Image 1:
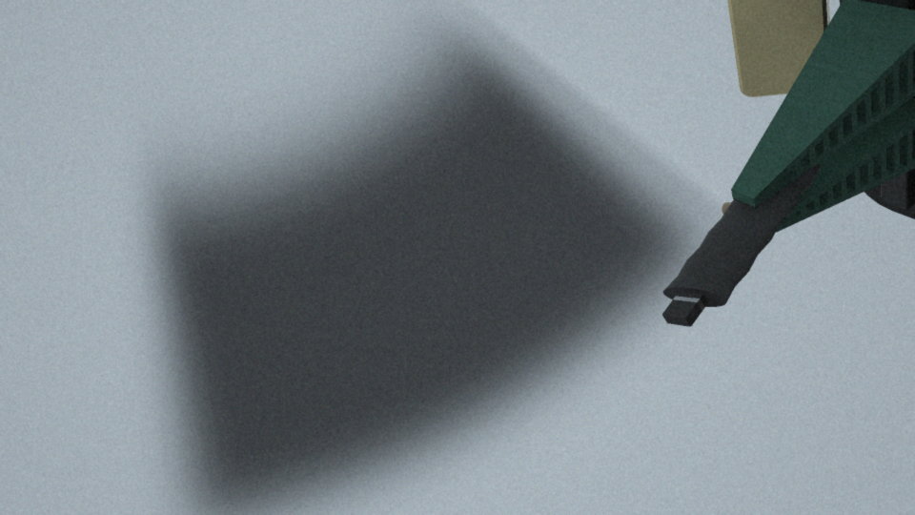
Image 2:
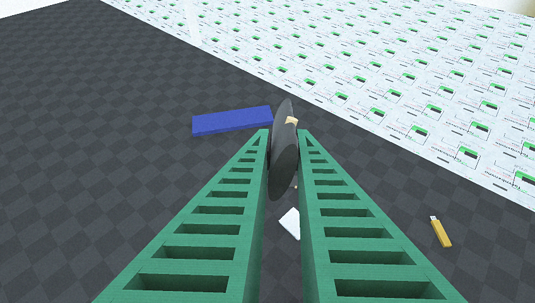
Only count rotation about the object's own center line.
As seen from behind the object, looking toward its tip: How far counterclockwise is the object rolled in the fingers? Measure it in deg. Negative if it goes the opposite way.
-17.7
